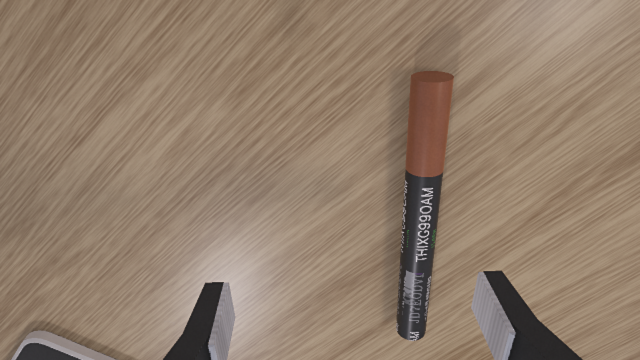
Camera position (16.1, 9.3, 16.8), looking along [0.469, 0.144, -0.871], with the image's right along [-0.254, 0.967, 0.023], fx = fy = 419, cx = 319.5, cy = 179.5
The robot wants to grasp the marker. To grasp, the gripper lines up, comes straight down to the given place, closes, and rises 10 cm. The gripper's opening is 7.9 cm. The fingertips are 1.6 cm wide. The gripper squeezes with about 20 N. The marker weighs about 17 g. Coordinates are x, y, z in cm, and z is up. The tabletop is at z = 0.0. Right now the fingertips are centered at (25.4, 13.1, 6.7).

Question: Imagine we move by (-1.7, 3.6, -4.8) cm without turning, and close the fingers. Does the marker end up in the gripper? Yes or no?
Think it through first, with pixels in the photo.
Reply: Open fingertips: (342, 201) and (530, 194)
Their height above the table: 1.9 cm
Way in: clear.
Between the pads: nothing. They close 0.3 cm short of it.
Answer: No

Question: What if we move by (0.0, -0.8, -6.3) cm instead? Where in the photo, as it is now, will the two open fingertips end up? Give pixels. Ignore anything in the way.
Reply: (237, 194) and (410, 187)

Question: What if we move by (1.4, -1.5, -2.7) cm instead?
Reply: (199, 268) and (400, 260)

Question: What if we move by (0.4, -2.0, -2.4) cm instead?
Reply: (187, 249) and (397, 240)

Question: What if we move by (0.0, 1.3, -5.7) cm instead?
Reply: (280, 211) and (456, 203)

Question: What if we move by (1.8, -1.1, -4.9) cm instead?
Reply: (219, 242) and (396, 234)

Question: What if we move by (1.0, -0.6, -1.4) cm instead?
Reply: (216, 288) and (433, 279)
